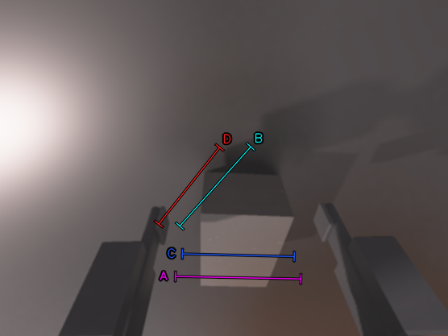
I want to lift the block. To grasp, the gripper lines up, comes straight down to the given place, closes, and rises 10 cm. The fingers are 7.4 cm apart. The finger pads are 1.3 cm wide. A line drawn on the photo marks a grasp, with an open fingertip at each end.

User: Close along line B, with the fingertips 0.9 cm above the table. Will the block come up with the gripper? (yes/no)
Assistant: no
